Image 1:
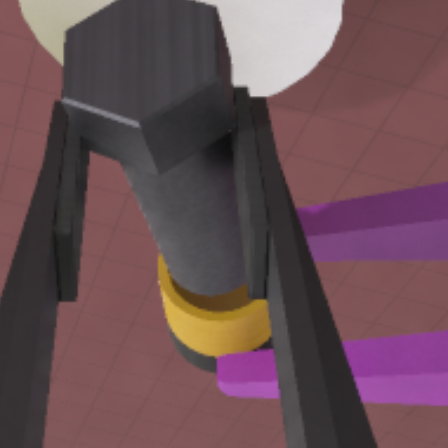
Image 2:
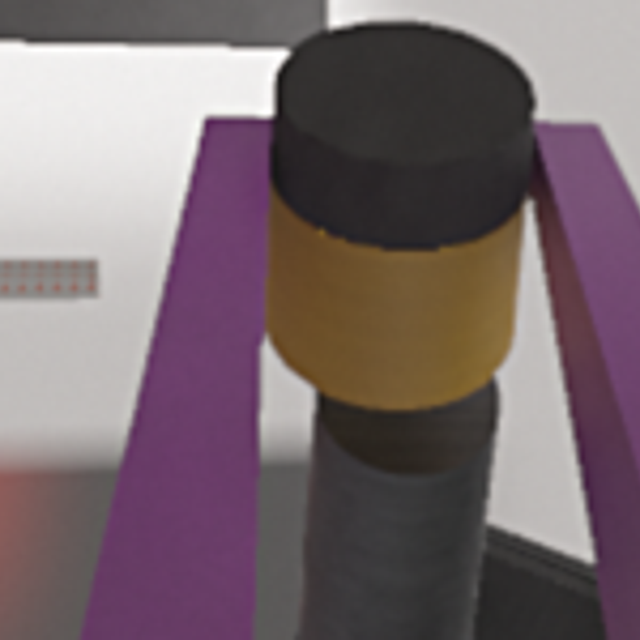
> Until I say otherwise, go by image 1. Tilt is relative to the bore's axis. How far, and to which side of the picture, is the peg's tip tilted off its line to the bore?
8° to the right
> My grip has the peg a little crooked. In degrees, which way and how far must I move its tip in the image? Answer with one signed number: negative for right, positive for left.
8°
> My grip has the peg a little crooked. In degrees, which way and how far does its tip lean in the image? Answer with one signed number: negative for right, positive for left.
-8°
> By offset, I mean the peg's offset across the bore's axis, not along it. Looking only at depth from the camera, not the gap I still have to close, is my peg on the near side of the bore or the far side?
It's on the near side.
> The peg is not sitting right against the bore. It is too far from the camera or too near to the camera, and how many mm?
Too near to the camera, by 2.4 mm.
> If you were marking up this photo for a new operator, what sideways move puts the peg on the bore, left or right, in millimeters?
Right, 0.8 mm
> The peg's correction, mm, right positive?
0.8 mm
